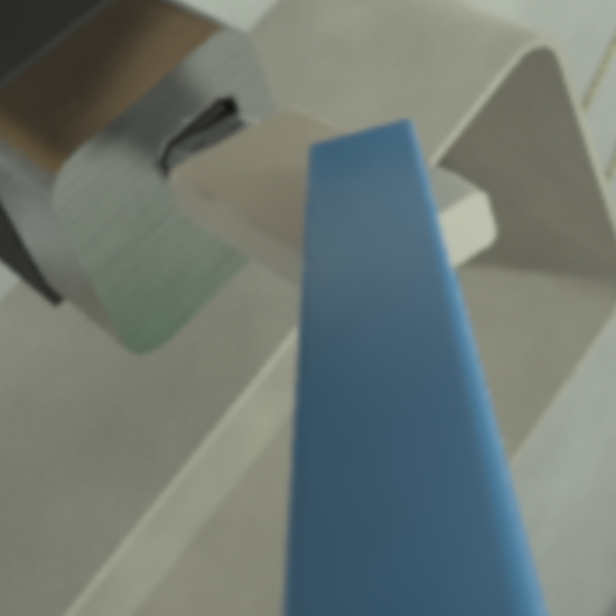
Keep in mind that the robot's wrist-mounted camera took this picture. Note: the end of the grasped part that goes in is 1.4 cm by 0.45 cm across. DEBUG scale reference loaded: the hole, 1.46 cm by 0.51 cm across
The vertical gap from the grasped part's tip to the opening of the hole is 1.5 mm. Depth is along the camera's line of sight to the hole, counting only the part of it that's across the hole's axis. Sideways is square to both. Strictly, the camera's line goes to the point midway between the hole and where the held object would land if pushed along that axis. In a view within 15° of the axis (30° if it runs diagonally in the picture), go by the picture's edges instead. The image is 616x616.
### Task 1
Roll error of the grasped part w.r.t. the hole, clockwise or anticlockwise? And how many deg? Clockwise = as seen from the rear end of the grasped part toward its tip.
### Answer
Clockwise, 10.9 deg
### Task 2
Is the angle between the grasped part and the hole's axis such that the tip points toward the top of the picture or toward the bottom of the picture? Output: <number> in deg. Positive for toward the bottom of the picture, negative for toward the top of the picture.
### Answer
+1.9
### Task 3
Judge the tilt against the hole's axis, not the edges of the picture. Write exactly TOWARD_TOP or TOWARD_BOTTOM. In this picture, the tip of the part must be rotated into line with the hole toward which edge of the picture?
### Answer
TOWARD_TOP
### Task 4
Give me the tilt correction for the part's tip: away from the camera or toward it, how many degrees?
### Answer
Toward the camera, 19.5°
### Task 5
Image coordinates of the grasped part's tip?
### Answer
(208, 143)
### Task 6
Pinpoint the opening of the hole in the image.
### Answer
(198, 132)
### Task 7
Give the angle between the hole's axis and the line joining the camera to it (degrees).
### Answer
49.1 deg
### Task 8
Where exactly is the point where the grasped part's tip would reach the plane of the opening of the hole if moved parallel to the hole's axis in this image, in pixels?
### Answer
(201, 138)
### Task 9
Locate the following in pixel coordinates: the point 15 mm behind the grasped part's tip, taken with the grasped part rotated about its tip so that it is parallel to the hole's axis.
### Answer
(282, 188)
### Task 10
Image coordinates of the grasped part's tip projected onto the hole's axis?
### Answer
(205, 136)
